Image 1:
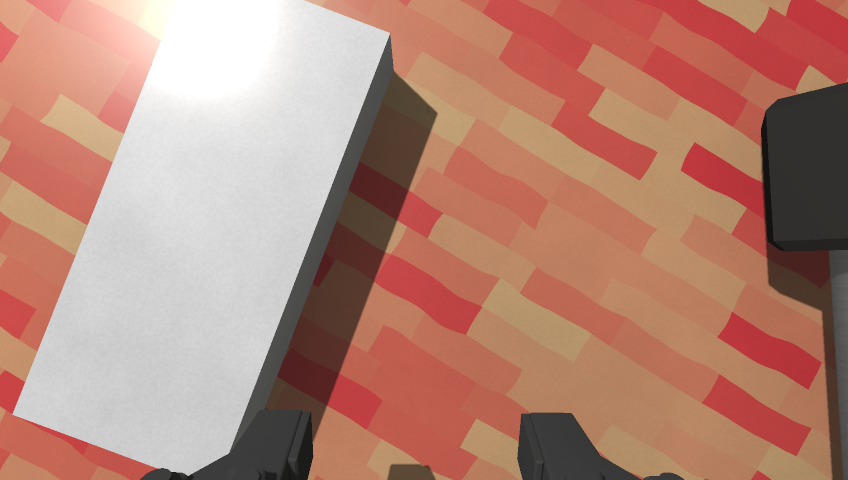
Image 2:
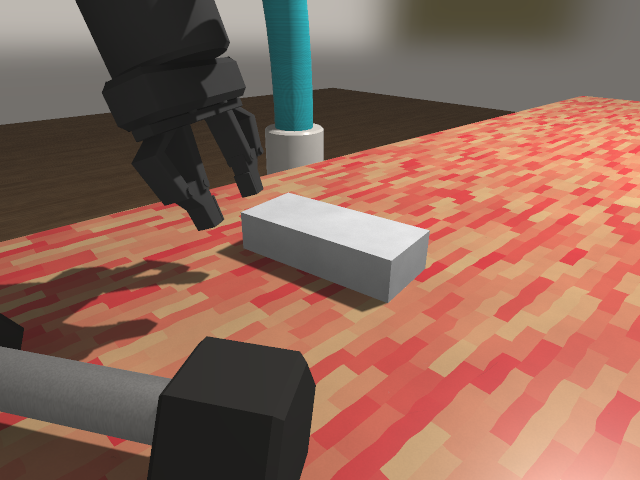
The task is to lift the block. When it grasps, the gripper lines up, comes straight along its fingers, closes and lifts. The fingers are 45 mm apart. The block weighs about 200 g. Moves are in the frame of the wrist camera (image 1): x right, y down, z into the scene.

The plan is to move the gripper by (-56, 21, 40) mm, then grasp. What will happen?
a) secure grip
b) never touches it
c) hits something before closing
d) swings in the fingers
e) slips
e

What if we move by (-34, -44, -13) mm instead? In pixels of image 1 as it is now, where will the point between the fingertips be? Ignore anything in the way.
(239, 230)

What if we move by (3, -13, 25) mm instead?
(427, 350)

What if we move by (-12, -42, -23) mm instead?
(344, 242)
